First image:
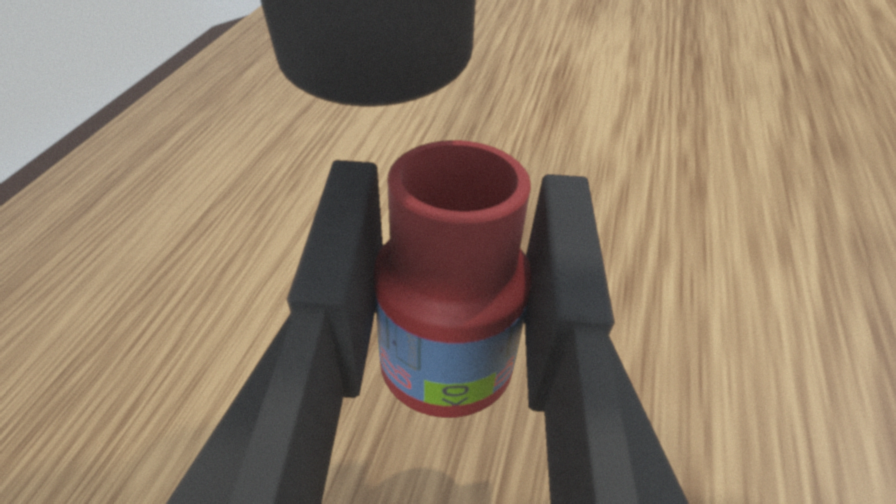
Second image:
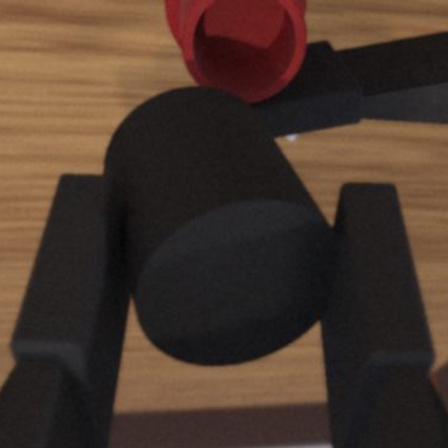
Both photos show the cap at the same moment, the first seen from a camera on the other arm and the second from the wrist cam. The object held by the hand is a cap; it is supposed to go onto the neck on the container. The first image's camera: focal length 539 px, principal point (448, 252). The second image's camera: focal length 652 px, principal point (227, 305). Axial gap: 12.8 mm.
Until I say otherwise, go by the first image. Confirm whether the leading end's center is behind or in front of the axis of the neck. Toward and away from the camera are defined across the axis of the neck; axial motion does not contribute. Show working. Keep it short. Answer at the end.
The first image: leading end at (375, 45), neck at (459, 175)
The second image: leading end at (189, 167), neck at (244, 44)
Let g be the gap along the axis, d the offset away from the first image's camera, and s the offset to the right in the first image
s ≈ -11.5 mm
In the first image it looks 16.6 mm out along the axis: 0.83 g + 0.55 d + 0.05 s = 16.6
In the second image it looks -12.2 mm across the axis (right is positive): -1.0 d + 0.02 s = -12.2
Solving: g = 12.8 mm, d = 12.0 mm
Final answer: behind
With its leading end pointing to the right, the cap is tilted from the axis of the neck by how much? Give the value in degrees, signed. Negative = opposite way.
2
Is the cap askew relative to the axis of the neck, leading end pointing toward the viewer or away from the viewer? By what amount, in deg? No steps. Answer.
11° away
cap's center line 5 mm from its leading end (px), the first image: (372, 10)
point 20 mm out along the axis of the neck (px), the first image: (469, 25)
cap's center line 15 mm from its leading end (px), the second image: (213, 223)
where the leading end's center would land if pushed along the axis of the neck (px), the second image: (187, 127)
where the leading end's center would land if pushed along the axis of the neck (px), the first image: (379, 130)
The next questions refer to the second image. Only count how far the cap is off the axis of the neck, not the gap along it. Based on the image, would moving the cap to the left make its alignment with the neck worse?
Yes
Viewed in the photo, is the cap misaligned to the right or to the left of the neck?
Left
